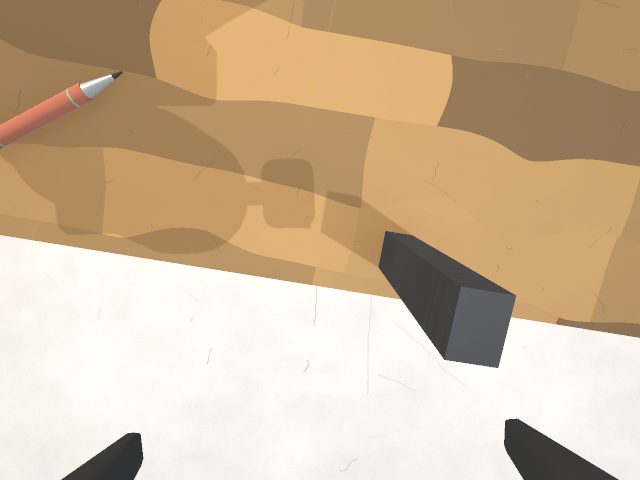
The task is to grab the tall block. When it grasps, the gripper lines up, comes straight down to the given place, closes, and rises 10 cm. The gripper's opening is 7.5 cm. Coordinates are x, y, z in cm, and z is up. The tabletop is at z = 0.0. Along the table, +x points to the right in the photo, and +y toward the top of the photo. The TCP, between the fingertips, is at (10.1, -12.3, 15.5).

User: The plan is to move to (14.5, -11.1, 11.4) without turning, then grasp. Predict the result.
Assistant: It's held firmly, and lifts cleanly.
